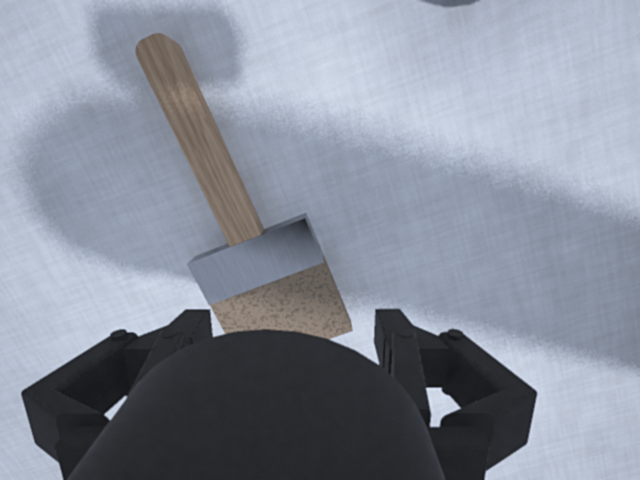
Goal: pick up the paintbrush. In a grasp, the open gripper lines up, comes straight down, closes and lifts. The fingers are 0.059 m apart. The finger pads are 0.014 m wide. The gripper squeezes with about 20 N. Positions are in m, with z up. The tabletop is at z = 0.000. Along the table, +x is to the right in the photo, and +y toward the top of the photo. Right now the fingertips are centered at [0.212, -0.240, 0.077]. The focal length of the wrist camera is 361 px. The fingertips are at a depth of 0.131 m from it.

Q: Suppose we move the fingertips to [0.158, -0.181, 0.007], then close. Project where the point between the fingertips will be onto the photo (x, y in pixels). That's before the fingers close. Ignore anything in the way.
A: [193, 151]

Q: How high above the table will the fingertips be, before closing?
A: 0.007 m

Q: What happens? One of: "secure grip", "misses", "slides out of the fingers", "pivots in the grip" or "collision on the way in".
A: secure grip

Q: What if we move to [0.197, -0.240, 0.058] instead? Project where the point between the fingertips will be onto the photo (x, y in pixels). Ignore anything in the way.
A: [262, 302]

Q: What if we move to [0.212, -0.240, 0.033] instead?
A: [299, 280]

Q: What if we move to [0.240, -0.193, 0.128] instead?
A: [416, 242]

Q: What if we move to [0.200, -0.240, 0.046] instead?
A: [270, 290]
